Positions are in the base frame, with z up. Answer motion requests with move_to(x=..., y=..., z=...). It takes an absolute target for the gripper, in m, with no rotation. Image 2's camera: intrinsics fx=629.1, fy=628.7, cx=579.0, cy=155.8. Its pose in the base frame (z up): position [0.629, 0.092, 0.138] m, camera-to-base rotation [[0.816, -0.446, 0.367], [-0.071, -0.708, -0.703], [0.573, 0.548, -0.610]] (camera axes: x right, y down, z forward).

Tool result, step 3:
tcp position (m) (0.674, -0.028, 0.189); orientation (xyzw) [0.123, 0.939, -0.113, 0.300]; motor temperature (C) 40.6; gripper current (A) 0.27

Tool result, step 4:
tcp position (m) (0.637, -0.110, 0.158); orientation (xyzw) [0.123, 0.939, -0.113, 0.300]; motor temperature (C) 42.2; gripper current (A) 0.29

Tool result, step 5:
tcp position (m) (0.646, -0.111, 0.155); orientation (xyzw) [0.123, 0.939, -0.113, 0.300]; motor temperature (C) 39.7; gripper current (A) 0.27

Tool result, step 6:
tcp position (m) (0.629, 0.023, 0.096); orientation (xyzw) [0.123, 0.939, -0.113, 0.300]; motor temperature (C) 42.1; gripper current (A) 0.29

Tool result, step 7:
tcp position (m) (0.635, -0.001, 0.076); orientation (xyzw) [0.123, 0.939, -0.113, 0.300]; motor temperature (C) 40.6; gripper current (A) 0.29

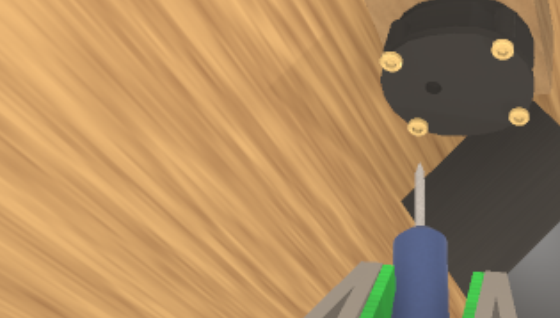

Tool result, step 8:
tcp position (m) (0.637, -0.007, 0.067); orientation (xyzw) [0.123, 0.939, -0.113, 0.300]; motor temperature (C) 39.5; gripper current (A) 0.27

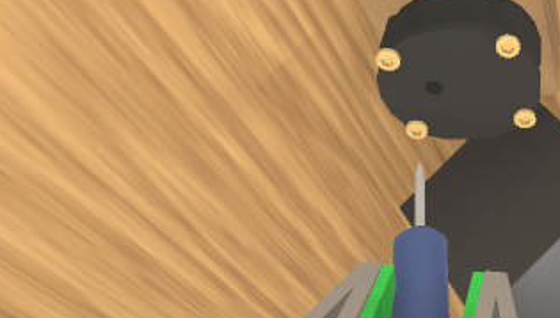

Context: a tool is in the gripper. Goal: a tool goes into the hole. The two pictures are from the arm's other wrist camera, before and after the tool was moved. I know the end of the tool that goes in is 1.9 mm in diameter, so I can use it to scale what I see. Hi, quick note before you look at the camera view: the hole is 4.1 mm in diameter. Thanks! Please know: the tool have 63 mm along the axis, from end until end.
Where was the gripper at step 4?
(0.637, -0.110, 0.158)
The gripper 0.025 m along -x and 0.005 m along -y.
move_to(x=0.612, y=-0.012, z=0.067)
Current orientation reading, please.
[0.123, 0.939, -0.113, 0.300]
